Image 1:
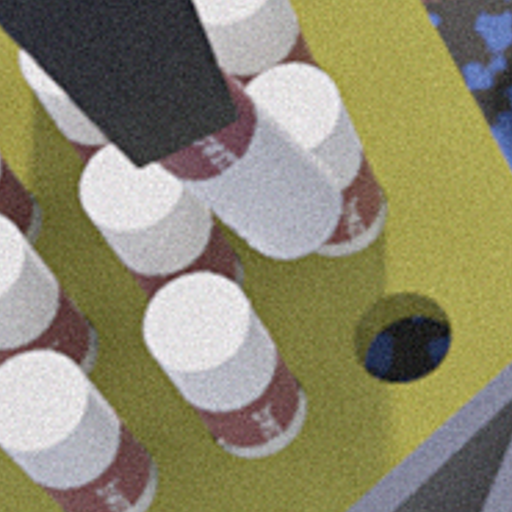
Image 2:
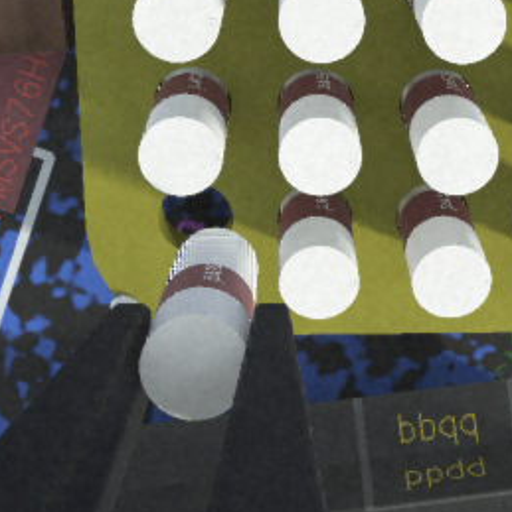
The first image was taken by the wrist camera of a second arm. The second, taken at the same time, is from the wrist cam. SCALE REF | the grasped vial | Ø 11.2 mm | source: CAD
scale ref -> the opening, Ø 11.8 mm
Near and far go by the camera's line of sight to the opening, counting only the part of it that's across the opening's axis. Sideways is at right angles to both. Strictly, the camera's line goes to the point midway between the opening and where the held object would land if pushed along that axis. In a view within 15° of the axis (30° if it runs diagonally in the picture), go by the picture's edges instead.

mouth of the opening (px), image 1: (402, 337)
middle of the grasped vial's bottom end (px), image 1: (295, 211)
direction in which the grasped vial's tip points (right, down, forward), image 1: [0.22, 0.27, 0.94]
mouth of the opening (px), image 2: (195, 218)
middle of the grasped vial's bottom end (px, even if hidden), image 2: (216, 266)
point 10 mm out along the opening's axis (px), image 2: (191, 243)
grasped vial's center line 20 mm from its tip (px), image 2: (208, 304)
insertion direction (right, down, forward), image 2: [-0.07, -0.33, 0.94]
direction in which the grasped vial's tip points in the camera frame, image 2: [-0.08, -0.15, 0.99]
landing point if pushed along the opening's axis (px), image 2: (225, 193)
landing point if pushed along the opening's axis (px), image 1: (353, 321)
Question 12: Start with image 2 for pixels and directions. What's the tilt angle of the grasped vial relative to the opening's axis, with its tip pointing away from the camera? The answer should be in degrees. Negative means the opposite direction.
11
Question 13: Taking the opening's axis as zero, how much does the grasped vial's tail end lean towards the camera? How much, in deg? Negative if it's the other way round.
11
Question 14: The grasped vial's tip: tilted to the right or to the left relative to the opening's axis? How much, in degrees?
1° right
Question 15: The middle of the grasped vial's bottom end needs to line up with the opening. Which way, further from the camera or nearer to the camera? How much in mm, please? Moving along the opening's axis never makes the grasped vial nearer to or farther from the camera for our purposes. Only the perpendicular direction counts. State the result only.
5 mm further
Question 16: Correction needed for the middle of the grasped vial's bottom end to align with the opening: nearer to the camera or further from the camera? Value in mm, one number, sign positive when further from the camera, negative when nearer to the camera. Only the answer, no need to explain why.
5
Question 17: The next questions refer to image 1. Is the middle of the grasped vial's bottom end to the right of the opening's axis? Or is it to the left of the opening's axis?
left
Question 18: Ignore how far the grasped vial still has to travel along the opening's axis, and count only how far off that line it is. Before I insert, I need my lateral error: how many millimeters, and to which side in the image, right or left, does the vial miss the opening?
4 mm, left
